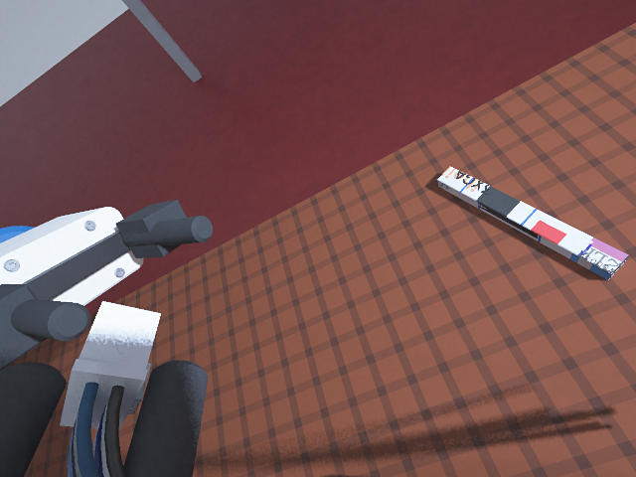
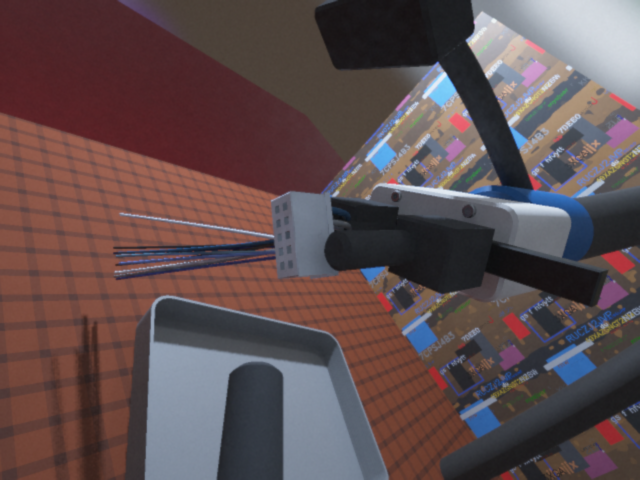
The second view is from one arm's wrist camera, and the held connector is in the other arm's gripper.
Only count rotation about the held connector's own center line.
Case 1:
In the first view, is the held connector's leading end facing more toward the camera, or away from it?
Away

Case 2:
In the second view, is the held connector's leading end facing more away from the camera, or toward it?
Toward

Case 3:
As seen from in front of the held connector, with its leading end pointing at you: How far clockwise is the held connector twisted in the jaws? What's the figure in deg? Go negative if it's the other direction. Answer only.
-23.8

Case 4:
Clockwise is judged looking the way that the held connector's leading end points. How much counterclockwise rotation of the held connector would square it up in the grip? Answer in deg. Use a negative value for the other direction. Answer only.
23.8

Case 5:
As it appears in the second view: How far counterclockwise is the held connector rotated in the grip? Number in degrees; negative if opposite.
23.8
